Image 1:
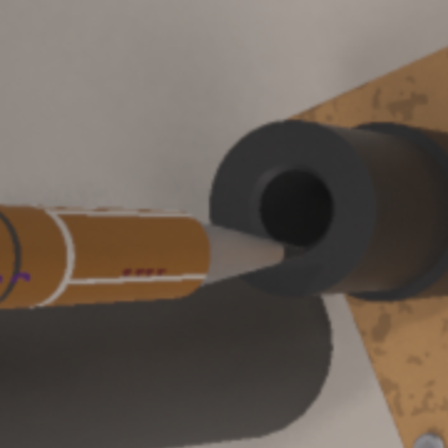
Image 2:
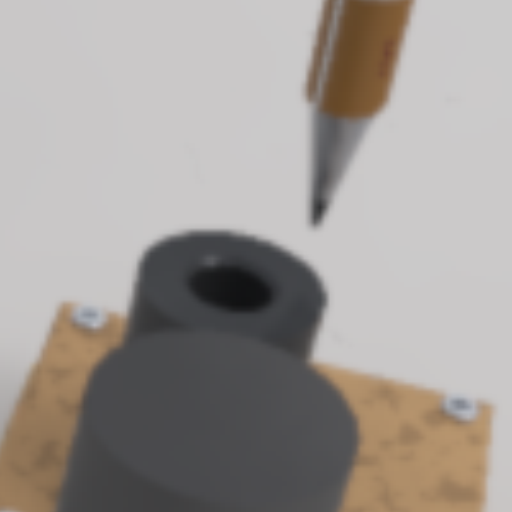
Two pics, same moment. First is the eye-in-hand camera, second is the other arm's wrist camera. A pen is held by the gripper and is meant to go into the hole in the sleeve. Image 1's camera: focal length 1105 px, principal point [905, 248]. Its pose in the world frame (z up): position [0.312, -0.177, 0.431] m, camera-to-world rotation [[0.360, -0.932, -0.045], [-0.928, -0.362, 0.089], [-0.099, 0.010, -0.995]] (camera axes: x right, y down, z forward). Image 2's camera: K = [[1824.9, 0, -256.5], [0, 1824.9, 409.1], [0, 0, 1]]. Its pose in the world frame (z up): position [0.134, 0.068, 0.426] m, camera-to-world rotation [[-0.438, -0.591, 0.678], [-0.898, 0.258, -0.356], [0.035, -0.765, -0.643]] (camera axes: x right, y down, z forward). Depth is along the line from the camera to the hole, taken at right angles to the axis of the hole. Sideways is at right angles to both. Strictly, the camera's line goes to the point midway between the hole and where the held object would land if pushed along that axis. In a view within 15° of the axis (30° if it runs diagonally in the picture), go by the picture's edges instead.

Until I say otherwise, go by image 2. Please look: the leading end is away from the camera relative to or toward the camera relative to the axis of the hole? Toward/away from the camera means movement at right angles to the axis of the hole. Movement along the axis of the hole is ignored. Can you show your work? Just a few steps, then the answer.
Image 2: leading end at [314, 226], hole at [231, 283]
Image 1: leading end at [302, 252], hole at [291, 208]
Let g be the gap along the axis, d the offset away from image 2's camera, and s the offset to the right in image 2
s ≈ 8.3 mm
In image 2 it looks 9.5 mm out along the axis: 0.83 g + 0.56 d - 0.01 s = 9.5
In image 1 it looks -1.4 mm out along the axis: 0.57 g - 0.75 d - 0.34 s = -1.4
Solving: g = 8.5 mm, d = 4.5 mm
So: Away
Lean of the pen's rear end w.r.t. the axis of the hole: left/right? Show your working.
Leading end at [314, 226]
30 mm back along its center line: [362, 27]
If it were straight, that would be at [373, 19]
The difference has a component of 9.2 px left
At about 8.69 px/mm, that's 9.2 / 8.69 = 1.1 mm
Its rear end leans asin(1.1 / 30) = 2° that way, so its leading end points right
So: Left
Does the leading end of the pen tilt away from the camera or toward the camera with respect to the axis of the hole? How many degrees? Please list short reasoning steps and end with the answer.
Leading end at [314, 226]
30 mm back along its center line: [362, 27]
If it were straight, that would be at [373, 19]
The difference has a component of 9.5 px toward the camera
At about 3.78 px/mm, that's 9.5 / 3.78 = 2.5 mm
Its rear end leans asin(2.5 / 30) = 5° that way, so its leading end points away from the camera
So: Away, 5°
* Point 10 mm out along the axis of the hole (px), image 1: [241, 206]
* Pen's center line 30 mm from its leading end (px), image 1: [95, 255]
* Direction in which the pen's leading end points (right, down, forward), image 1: [0.19, -0.01, 0.98]
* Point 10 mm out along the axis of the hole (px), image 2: [247, 220]
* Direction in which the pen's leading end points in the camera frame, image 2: [0.03, 0.72, 0.69]
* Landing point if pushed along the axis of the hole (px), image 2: [299, 279]
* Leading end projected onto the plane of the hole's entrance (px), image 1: [341, 251]
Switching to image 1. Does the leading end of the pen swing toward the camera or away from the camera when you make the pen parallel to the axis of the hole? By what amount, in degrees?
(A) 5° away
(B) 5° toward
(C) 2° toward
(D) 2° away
A
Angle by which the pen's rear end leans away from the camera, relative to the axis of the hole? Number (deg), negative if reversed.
5
